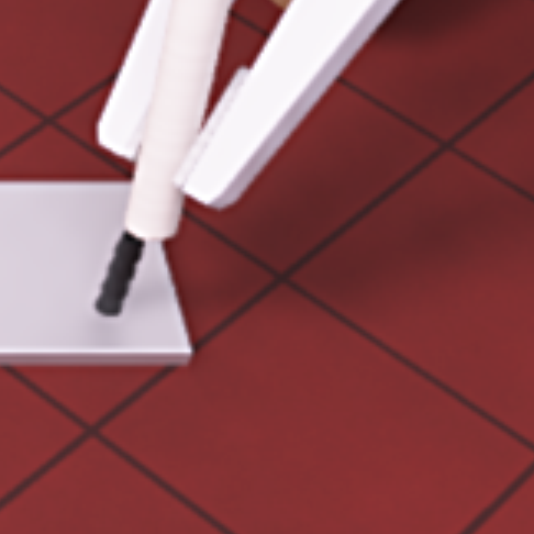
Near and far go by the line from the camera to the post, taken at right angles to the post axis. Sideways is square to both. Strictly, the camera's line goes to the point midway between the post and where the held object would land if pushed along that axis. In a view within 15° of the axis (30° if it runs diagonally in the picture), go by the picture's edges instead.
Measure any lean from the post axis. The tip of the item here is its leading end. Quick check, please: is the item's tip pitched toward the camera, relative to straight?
Yes
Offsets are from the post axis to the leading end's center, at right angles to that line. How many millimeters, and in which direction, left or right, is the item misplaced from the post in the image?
2 mm, right
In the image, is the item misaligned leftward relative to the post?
No
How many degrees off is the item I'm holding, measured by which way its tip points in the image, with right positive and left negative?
7°
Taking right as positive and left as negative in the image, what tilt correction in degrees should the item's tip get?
-7°
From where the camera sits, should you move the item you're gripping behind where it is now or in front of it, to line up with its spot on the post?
Behind
